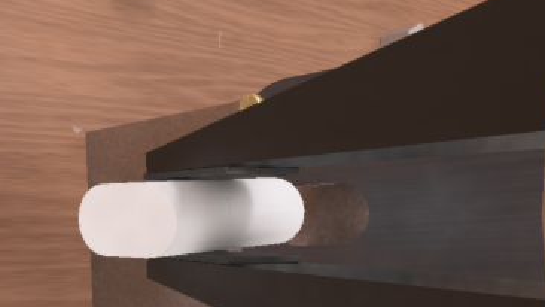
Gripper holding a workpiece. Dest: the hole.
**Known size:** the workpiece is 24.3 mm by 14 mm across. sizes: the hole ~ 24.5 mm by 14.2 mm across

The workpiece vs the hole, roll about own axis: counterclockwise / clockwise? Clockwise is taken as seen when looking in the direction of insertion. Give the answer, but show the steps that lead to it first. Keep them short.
Across its leading end, its midline runs from (250, 178) to (252, 243)
Matched to the hole, that would run from (249, 178) to (254, 243)
So it's rolled about 4° clockwise
Answer: clockwise
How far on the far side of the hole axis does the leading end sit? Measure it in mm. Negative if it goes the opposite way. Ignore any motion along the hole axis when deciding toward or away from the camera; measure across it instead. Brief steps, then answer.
Leading end at (251, 211), hole at (317, 214)
Gap along the axis ≈ 26.4 mm
Pushed straight in, it lands at (319, 211)
Its miss has a component of 2.5 px to the near side
Scale that way ≈ 4.03 px/mm
Offset = 2.5 / 4.03 = 0.6 mm
Answer: -0.6
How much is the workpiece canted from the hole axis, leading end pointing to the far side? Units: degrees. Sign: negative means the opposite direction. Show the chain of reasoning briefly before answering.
Leading end at (251, 211)
30 mm back along its center line: (159, 217)
If it were straight, that would be at (159, 209)
The difference has a component of 0.2 px to the near side
At about 4.03 px/mm, that's 0.2 / 4.03 = 0.0 mm
Its rear end leans asin(0.0 / 30) = 0° that way
Answer: 0
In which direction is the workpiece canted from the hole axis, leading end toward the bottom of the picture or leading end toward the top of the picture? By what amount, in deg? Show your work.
Leading end at (251, 211)
30 mm back along its center line: (159, 217)
If it were straight, that would be at (159, 209)
The difference has a component of 7.8 px toward the bottom of the picture
At about 5.11 px/mm, that's 7.8 / 5.11 = 1.5 mm
Its rear end leans asin(1.5 / 30) = 3° that way, so its leading end points toward the top of the picture
Answer: up, 3 degrees
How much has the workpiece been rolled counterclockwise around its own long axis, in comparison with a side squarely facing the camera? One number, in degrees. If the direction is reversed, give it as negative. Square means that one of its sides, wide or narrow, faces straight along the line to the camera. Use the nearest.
-3
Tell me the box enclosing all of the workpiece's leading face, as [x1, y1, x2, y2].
[205, 178, 303, 243]
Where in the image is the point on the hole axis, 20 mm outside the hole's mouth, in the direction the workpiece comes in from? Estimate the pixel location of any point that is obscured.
(266, 214)
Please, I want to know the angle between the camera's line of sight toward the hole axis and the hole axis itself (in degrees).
31 degrees
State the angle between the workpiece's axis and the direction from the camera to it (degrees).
34 degrees
